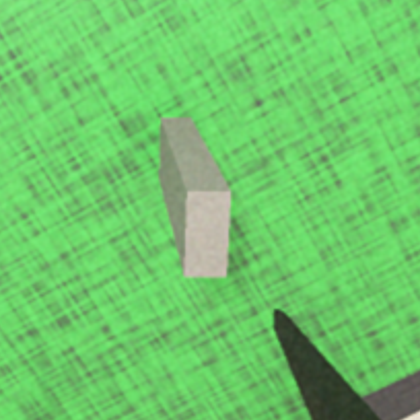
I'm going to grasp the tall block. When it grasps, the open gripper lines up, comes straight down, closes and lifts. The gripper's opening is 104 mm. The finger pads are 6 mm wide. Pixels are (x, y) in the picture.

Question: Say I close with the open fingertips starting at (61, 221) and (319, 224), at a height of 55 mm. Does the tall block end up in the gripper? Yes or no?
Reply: Yes
